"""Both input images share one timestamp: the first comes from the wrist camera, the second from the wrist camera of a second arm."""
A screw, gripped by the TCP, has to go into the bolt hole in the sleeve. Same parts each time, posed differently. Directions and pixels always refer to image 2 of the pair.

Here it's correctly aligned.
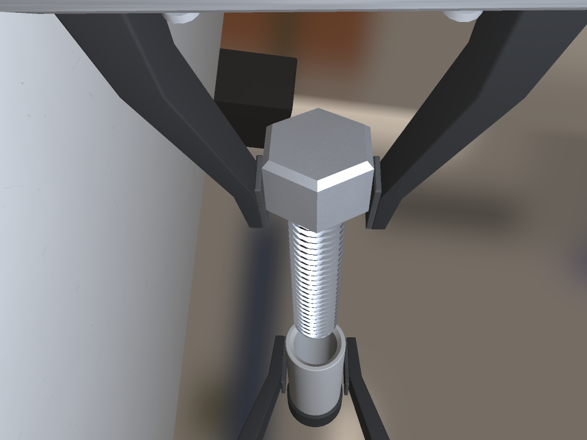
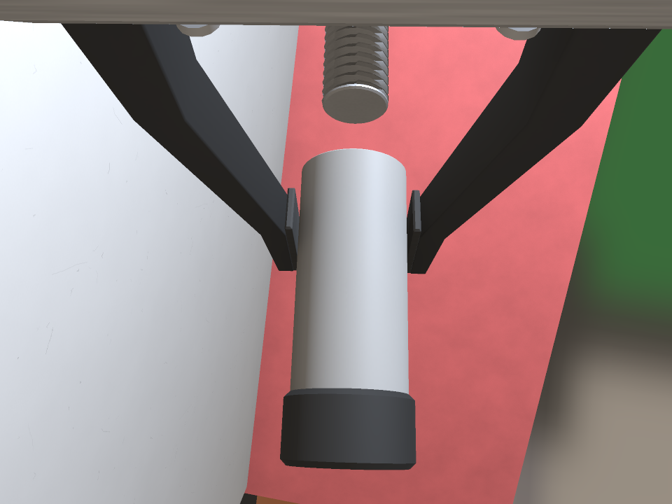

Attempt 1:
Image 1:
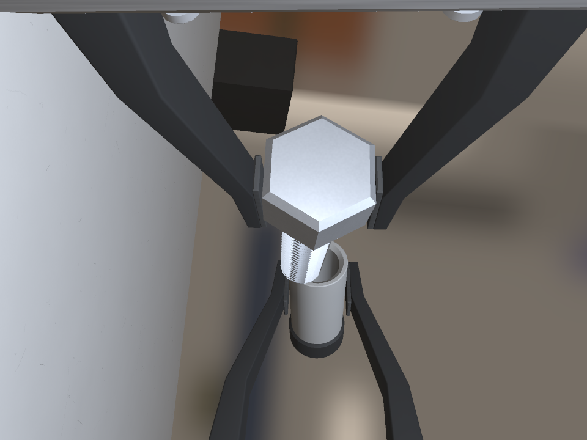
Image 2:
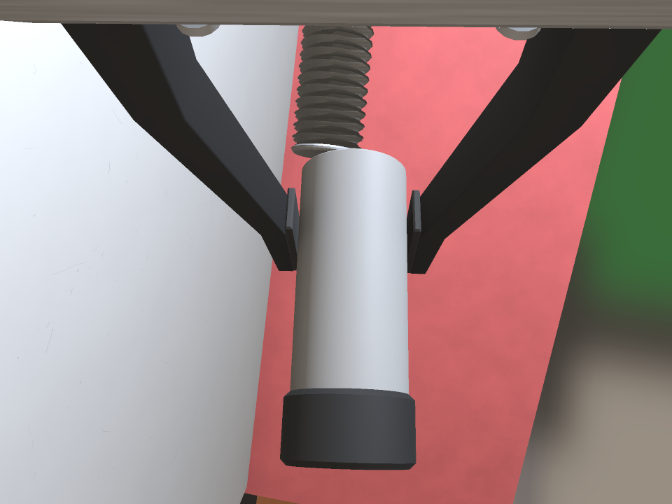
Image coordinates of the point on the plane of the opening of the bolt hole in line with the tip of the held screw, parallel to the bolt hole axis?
(325, 166)

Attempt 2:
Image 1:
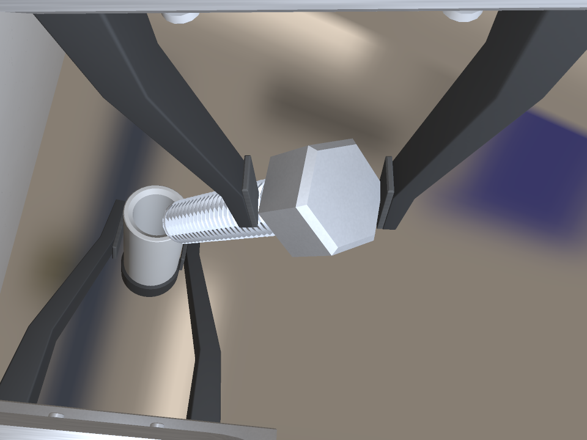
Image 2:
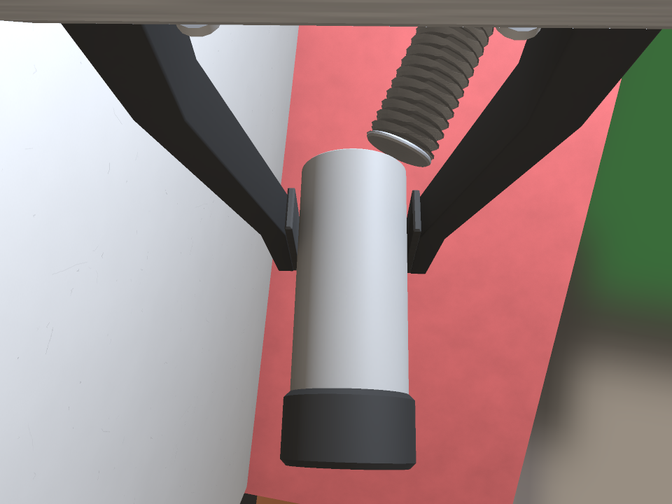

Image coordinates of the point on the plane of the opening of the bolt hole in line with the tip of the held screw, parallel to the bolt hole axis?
(397, 166)

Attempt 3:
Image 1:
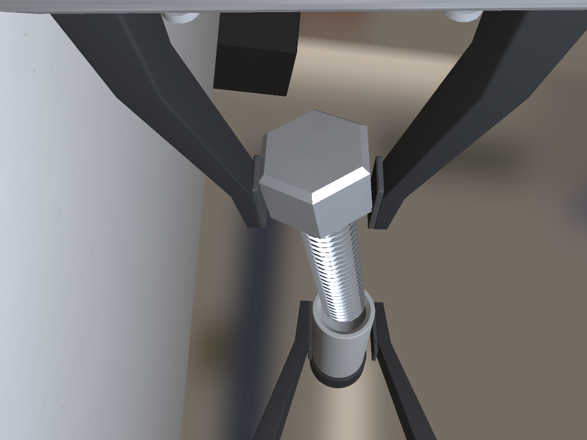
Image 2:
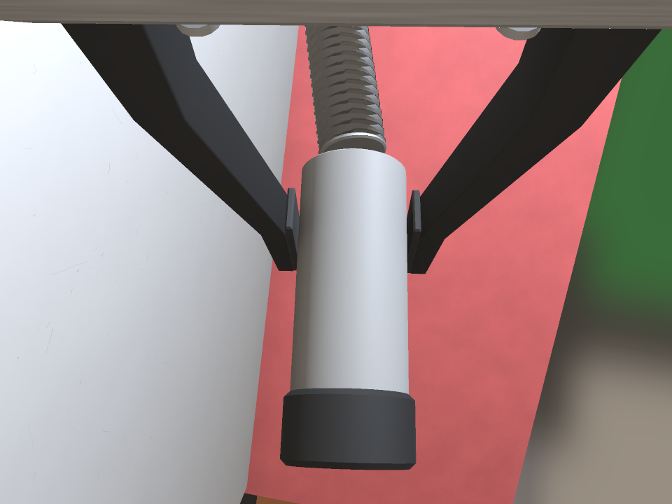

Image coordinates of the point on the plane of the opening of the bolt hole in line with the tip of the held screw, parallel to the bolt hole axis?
(352, 173)
